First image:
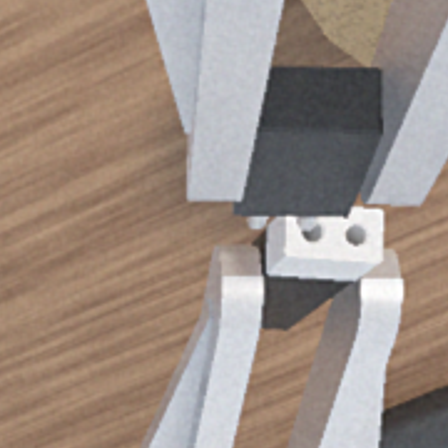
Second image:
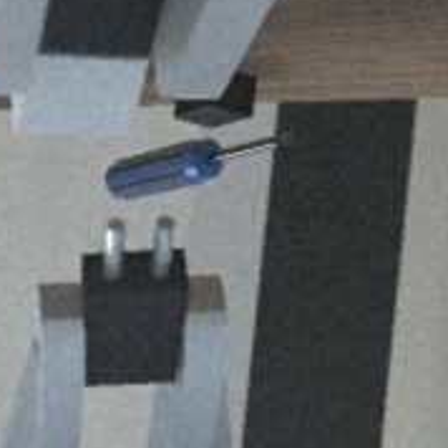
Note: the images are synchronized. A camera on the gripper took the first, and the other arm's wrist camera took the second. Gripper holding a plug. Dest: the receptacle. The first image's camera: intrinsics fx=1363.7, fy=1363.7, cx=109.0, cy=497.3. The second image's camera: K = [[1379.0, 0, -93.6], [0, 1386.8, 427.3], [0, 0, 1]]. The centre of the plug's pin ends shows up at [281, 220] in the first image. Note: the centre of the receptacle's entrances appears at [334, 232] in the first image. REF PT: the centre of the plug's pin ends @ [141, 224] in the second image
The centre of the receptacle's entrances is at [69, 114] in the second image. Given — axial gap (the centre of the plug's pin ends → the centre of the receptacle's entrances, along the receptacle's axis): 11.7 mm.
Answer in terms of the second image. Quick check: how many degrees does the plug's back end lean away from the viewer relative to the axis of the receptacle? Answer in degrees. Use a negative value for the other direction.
9
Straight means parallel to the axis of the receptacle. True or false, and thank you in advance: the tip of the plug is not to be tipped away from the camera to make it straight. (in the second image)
False
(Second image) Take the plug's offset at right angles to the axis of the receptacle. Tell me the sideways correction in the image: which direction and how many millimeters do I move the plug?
Left, 9.5 mm
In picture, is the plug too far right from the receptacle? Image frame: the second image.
Yes
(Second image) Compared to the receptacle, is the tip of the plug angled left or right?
Left.
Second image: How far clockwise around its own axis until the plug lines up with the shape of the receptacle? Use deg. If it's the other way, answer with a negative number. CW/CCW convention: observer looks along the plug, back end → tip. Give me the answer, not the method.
0
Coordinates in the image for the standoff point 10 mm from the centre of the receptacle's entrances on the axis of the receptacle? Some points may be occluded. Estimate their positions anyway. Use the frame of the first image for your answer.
[362, 208]
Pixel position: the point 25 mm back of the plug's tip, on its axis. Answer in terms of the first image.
[314, 105]
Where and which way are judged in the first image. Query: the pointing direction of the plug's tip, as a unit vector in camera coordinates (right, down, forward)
[0.01, 0.19, 0.98]
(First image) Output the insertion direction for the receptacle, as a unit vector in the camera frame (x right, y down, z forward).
[-0.13, 0.07, 0.99]
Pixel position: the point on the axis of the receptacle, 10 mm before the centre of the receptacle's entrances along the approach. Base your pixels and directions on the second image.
[54, 191]
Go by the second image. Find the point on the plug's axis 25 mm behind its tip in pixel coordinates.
[125, 358]
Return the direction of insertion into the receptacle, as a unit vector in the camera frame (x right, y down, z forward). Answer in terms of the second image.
[0.07, -0.61, -0.79]
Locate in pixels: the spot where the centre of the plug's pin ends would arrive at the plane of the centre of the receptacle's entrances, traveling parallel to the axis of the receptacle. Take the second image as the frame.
[165, 135]
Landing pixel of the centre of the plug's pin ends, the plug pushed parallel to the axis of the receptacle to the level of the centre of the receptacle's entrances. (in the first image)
[254, 249]
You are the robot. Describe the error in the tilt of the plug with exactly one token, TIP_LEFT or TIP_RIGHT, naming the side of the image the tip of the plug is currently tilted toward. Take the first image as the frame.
TIP_RIGHT
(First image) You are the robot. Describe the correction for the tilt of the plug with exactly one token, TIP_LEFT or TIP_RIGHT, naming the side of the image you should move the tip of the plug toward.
TIP_LEFT
